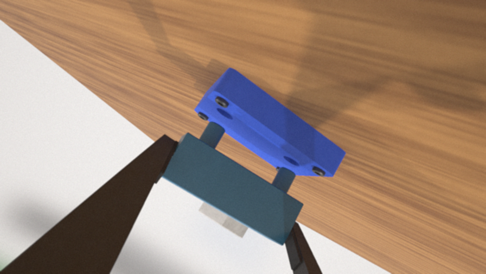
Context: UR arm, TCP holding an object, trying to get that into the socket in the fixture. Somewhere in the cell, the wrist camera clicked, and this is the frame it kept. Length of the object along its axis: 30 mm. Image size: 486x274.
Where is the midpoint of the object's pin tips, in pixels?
[254, 148]
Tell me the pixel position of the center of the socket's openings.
[258, 138]
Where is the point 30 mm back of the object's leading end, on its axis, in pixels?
[220, 209]
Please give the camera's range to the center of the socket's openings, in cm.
16.2 cm
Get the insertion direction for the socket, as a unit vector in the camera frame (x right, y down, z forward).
[0.52, -0.82, 0.22]
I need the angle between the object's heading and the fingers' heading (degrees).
63 degrees
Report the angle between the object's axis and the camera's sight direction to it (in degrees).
77 degrees
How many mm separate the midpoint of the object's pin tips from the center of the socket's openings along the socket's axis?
6.2 mm
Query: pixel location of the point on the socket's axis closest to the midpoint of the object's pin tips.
[251, 149]
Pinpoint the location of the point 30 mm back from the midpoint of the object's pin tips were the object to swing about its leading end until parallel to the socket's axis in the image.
[217, 207]
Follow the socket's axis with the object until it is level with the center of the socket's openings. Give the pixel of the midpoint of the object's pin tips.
[261, 137]
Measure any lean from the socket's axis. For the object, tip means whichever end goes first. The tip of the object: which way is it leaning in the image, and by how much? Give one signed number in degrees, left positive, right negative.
3°
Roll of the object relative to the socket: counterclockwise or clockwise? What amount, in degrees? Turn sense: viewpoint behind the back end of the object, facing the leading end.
0 degrees
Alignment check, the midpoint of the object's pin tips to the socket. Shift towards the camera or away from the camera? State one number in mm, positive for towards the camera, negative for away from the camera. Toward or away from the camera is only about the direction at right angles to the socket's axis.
-3.3
